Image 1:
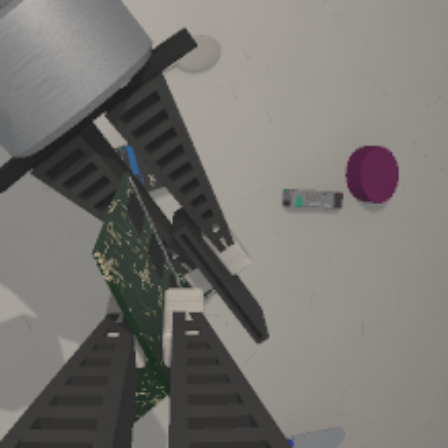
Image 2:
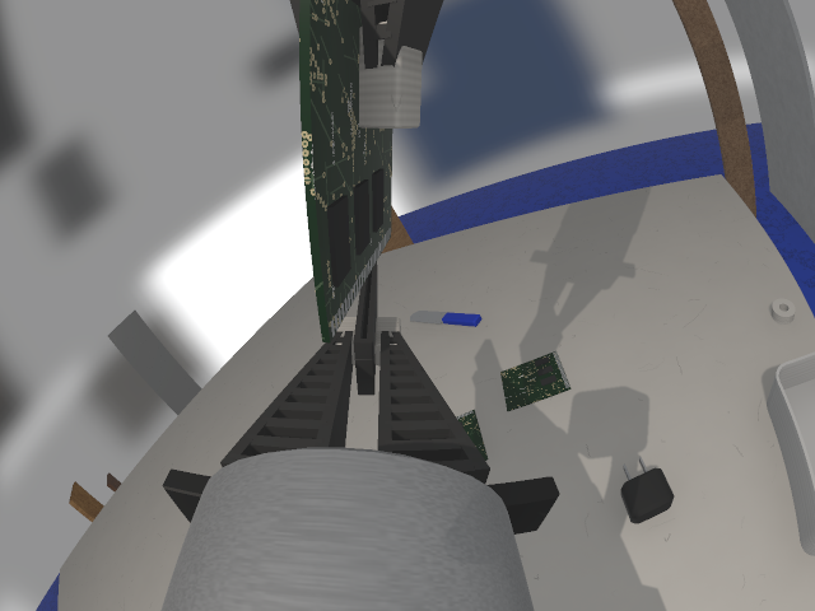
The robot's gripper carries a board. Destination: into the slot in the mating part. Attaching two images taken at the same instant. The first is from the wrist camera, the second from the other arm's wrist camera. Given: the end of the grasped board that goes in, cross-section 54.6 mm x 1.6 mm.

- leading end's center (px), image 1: (162, 249)
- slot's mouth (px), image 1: (223, 289)
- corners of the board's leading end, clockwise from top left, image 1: (124, 175), (129, 173), (196, 315), (191, 317)
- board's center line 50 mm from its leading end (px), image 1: (154, 330)
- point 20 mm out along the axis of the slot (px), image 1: (227, 315)
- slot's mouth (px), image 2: (367, 294)
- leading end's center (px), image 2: (365, 276)
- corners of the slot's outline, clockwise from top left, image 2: (368, 263), (372, 263), (366, 338), (360, 338)
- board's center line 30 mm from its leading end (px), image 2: (362, 156)
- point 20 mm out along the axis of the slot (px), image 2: (366, 245)
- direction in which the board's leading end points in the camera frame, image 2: [-0.02, 0.83, 0.56]
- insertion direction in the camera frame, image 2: [-0.03, 0.84, 0.55]
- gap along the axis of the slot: 26.2 mm
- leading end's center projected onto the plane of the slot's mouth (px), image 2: (368, 355)
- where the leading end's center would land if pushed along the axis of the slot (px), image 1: (164, 220)

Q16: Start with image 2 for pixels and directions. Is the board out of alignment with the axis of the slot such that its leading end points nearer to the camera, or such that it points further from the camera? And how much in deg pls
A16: further, 1°

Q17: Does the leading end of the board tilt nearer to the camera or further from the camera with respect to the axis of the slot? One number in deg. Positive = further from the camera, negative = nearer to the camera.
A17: 1

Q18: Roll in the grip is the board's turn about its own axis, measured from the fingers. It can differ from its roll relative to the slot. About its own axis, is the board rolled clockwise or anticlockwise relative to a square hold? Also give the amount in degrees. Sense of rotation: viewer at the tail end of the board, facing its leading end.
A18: anticlockwise, 22°

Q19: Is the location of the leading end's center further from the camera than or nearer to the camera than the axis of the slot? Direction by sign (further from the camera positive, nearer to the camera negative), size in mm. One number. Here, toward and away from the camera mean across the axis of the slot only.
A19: -35.6

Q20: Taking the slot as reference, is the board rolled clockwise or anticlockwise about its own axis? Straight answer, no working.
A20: clockwise

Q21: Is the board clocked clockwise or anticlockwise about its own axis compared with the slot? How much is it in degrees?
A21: clockwise, 13°

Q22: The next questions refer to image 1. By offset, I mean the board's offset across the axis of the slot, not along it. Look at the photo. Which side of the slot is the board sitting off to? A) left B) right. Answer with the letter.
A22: A
